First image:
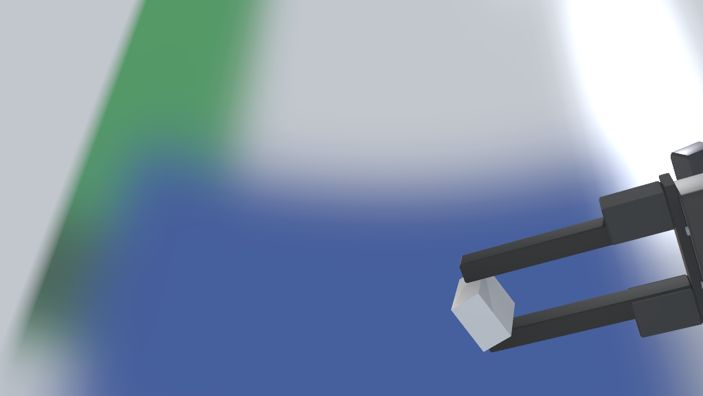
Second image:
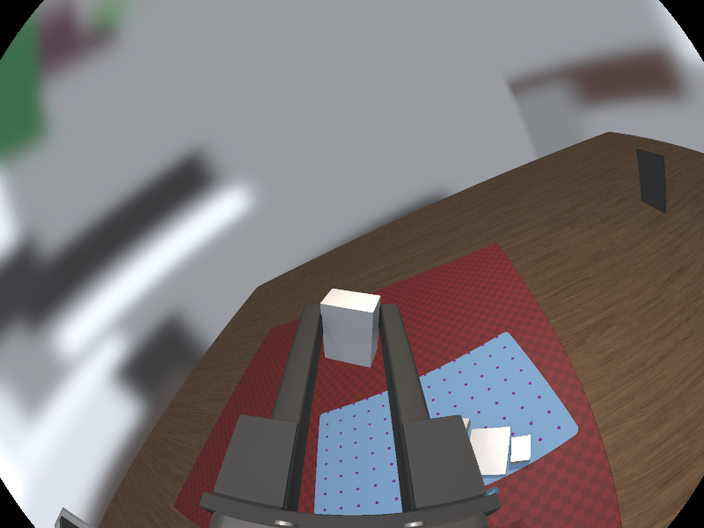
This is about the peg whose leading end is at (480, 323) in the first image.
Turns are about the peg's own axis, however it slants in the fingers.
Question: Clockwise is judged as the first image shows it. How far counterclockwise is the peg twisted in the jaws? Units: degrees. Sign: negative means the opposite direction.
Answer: 18
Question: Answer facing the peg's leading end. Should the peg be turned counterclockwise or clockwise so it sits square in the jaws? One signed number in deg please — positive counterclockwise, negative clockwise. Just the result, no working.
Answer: -18
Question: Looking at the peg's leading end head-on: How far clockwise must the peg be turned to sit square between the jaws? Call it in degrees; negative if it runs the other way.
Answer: 18
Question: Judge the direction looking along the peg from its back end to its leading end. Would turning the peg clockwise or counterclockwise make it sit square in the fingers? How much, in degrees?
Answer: counterclockwise, 18 degrees
